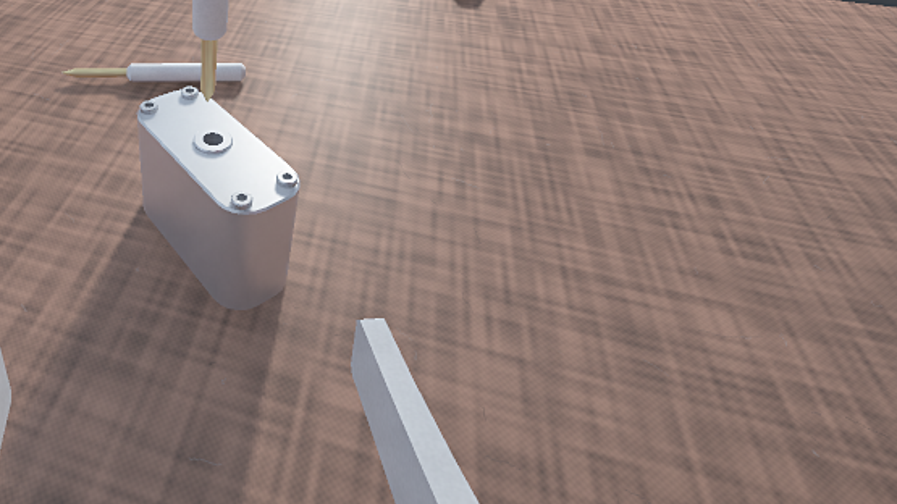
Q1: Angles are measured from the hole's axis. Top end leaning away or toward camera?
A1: toward

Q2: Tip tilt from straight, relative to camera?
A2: 21° away from the camera.

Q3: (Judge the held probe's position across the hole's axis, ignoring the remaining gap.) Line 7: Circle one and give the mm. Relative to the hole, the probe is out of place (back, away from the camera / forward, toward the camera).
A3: Back, away from the camera, 2 mm

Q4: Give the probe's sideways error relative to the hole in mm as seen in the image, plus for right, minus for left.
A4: -2 mm
